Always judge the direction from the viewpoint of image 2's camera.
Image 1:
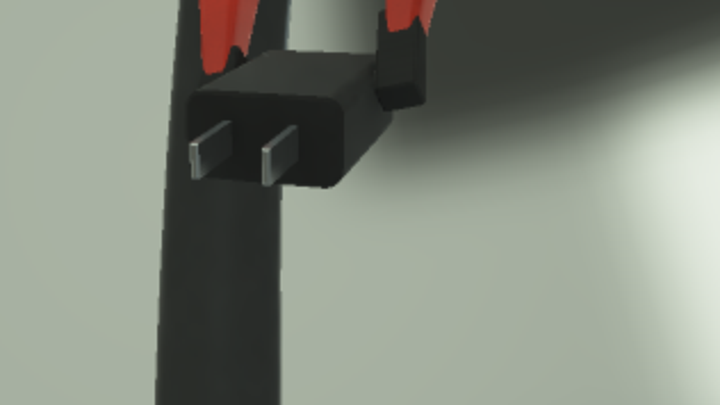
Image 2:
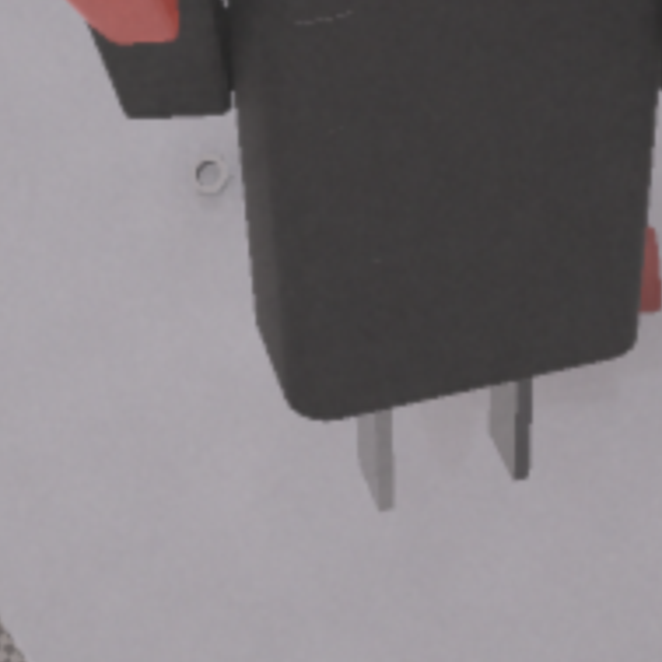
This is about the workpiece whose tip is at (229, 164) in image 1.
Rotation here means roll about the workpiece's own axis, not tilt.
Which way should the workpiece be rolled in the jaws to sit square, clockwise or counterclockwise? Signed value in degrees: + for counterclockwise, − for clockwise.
-15

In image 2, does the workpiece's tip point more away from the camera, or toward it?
away

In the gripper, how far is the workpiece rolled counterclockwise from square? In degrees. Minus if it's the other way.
15
